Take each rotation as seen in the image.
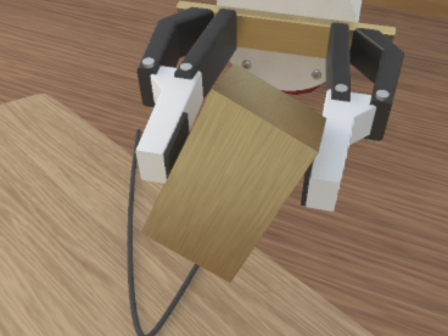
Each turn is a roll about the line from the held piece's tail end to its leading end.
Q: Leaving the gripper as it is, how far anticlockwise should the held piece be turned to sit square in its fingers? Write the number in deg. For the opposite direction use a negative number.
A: 23
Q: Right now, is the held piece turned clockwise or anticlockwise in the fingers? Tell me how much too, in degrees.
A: 23 degrees clockwise
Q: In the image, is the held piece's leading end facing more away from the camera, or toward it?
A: toward
